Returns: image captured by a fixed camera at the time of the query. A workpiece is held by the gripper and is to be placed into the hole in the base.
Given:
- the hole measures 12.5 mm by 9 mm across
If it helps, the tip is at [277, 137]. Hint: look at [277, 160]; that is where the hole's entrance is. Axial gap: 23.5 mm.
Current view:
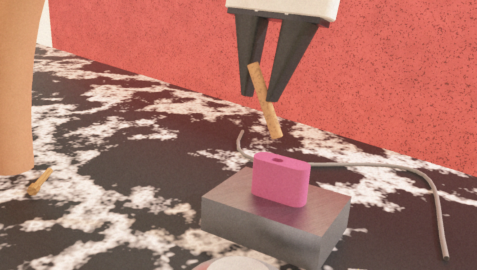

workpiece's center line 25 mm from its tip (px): [269, 113]
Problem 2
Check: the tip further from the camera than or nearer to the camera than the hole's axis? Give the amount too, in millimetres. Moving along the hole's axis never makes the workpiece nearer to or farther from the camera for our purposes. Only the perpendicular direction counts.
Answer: Hard to tell from this view: somewhere between 3 mm nearer and 9 mm further. I'd look again from closer, or from another side.
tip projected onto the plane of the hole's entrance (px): [275, 159]
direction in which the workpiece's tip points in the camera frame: [0.32, 0.94, 0.10]
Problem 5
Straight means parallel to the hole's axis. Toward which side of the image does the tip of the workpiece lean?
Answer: Right
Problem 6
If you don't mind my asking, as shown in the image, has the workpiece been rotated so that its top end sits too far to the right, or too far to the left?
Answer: Its top end sits 23.4° too far to the left.
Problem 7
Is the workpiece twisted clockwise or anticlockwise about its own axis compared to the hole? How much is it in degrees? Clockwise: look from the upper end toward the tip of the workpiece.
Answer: Can't tell exactly from this view: probably between 17.0° clockwise and 21.0° anticlockwise. I'd look again from closer, or from another side.
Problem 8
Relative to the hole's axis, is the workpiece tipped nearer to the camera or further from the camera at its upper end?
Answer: further
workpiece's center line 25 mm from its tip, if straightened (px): [279, 113]
